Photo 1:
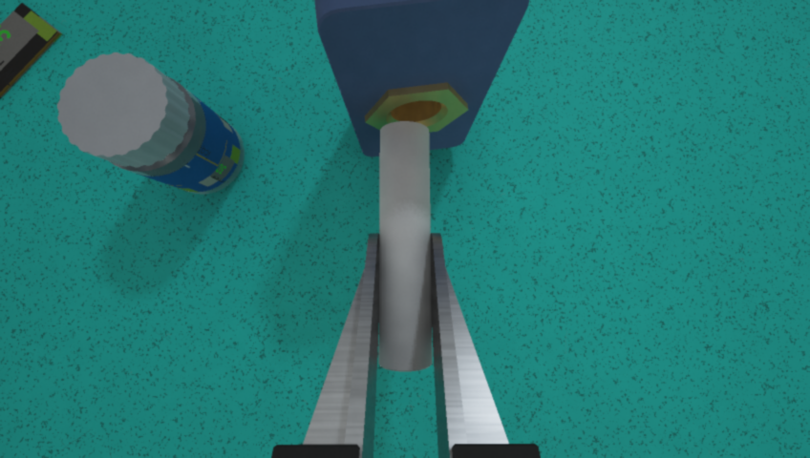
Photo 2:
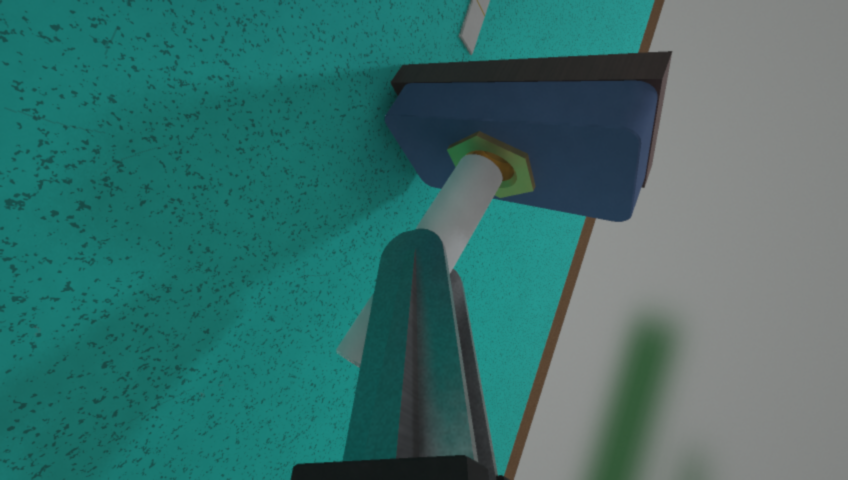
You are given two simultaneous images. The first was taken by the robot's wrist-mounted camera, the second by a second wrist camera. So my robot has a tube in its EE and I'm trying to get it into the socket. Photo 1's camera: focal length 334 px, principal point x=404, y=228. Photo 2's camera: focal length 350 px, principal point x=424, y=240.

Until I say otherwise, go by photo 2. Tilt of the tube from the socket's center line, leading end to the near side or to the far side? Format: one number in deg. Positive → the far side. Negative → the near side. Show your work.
If it were straight, the tube would be seen about 59° from end-on
It's seen about 53° from end-on
Its rear end leans 59 - 53 = 6° to the near side, so its leading end points to the far side
So: 6

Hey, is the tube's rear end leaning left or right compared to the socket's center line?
Left

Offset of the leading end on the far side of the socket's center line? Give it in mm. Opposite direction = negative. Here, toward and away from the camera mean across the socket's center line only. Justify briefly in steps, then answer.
Photo 2: leading end at x=480, y=172, socket at x=489, y=170
Photo 1: leading end at x=404, y=132, socket at x=416, y=116
Let g be the gap along the axis, d the offset away from photo 2's camera, and s the offset to the right in photo 2
s ≈ -2.8 mm
In photo 2 it looks 2.2 mm out along the axis: 0.85 g + 0.53 d + 0.01 s = 2.2
In photo 1 it looks -5.2 mm across the axis (right is positive): 0.8 d + 0.6 s = -5.2
Solving: g = 5.4 mm, d = -4.4 mm
So: -4.4
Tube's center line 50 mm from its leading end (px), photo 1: x=405, y=271
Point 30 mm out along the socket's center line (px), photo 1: x=428, y=196
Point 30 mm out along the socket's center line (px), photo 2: x=457, y=233
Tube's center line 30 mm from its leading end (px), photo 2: x=443, y=233
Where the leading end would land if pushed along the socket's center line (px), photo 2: x=486, y=161
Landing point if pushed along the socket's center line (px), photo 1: x=402, y=118
